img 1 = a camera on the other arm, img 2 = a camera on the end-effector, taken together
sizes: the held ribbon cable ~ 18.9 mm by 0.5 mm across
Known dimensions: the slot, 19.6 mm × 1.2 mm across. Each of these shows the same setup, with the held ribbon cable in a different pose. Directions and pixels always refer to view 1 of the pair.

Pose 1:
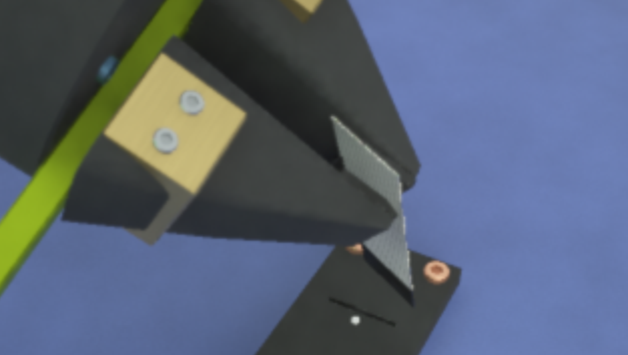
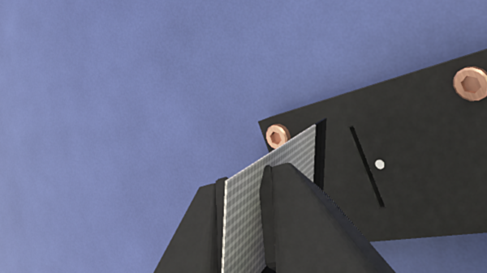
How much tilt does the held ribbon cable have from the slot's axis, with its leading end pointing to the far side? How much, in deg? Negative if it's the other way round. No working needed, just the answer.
15
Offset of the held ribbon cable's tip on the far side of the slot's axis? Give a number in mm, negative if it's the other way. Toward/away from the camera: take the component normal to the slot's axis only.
1
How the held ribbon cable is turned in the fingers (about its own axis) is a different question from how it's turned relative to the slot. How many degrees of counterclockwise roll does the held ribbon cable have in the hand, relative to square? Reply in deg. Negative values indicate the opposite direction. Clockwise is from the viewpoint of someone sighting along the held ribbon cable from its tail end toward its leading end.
-24
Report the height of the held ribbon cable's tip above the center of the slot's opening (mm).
10

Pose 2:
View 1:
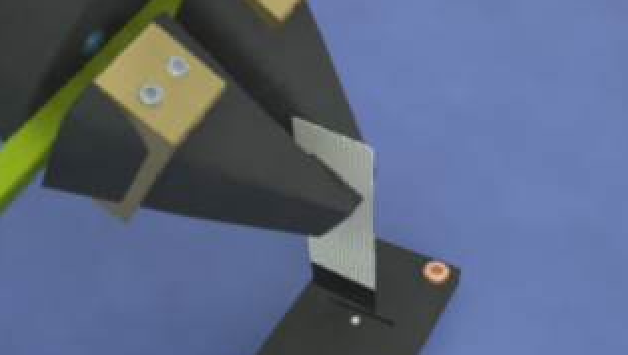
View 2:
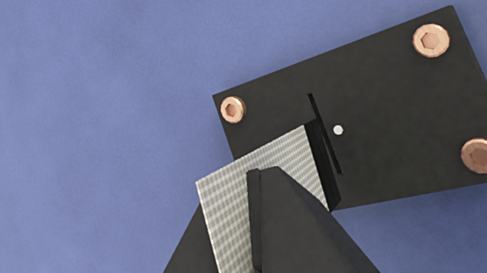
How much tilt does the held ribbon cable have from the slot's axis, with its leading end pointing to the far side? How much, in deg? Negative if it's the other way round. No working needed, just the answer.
5
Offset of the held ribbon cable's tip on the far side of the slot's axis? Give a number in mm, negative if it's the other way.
3
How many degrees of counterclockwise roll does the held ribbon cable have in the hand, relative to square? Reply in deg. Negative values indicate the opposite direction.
-4
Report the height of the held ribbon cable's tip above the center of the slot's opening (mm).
2

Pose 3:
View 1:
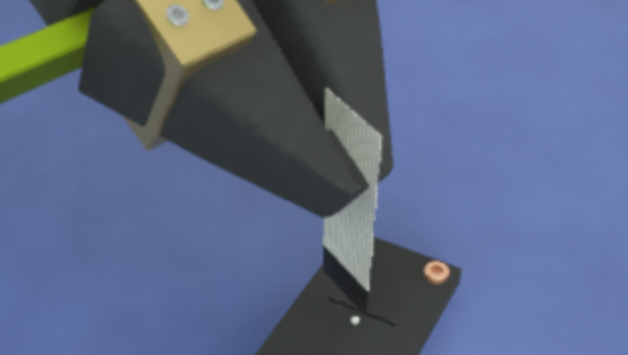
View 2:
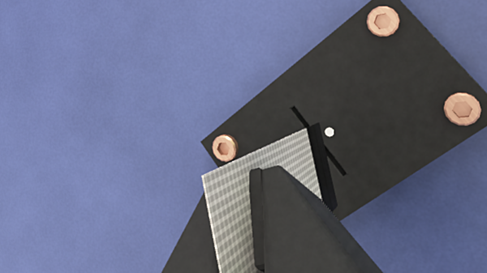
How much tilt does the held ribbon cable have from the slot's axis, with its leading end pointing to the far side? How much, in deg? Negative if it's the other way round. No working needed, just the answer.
1
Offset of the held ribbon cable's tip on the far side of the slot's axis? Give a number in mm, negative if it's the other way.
2
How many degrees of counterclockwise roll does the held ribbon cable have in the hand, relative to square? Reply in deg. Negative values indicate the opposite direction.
-8
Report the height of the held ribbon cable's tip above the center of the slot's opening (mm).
4

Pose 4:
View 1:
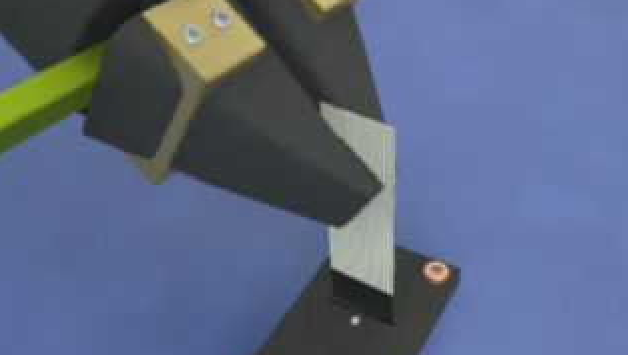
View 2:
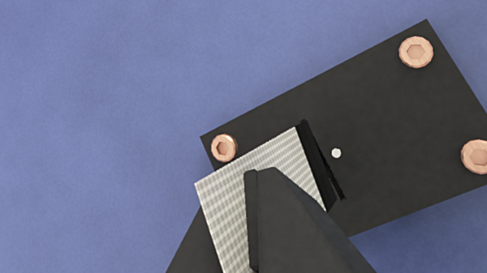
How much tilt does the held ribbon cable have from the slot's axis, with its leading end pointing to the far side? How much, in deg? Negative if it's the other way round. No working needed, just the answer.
-5
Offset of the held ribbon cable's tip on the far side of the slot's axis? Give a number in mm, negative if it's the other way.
0
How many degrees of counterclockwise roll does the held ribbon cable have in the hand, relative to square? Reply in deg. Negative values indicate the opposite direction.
0
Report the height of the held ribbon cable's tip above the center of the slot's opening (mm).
1

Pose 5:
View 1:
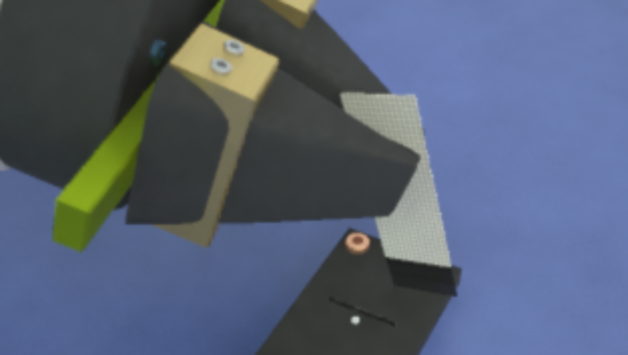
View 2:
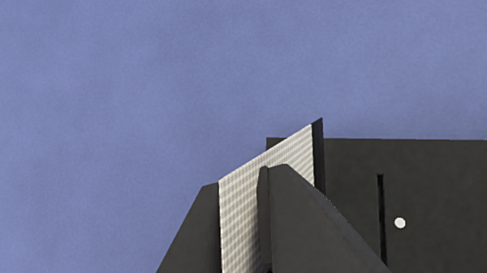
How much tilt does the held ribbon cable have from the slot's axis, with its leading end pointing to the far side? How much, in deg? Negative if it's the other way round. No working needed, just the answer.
-8
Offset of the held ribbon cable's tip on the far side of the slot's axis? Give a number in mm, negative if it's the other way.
6
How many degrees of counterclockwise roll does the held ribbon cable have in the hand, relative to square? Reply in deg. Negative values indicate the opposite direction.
-19
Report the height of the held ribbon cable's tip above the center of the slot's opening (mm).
3
